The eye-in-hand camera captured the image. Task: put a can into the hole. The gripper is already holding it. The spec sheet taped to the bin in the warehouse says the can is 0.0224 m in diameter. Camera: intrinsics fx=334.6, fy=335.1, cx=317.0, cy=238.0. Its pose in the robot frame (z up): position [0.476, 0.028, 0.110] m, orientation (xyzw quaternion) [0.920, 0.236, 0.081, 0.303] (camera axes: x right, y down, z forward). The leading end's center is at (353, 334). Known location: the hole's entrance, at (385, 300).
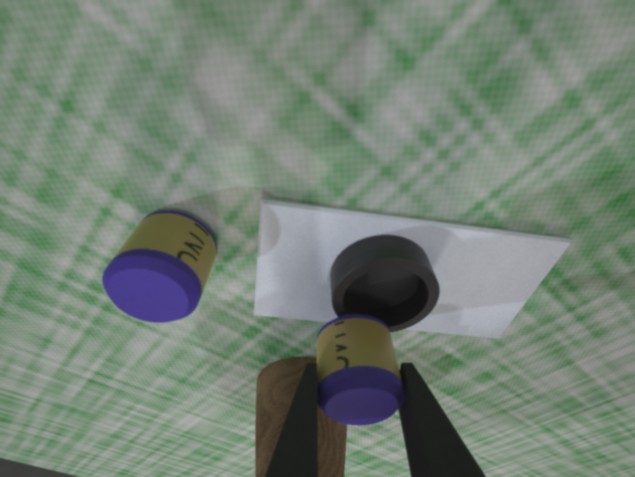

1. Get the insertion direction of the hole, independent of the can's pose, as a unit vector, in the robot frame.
[0.00, 0.00, -1.00]
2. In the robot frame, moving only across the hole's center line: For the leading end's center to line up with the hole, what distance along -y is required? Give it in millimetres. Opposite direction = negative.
-17
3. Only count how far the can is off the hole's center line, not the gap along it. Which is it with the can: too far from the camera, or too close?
Too far from the camera, 13 mm.
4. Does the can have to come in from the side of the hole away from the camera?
Yes
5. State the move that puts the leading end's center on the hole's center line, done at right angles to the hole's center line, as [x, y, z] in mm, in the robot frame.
[0.1, 16.8, 0.0]
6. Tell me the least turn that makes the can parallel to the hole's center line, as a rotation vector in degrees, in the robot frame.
[1, 0, 0]
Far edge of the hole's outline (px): (388, 327)
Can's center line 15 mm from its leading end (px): (358, 379)
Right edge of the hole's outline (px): (428, 294)
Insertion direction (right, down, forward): [-0.01, -0.60, 0.80]
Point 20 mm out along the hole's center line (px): (399, 363)
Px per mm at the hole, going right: 3.6
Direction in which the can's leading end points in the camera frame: [-0.01, -0.59, 0.81]
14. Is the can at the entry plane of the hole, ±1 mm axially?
Yes
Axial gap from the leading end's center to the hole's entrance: 0 mm
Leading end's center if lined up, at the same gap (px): (385, 300)
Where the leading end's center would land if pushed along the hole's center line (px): (352, 333)
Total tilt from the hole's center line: 1 degree
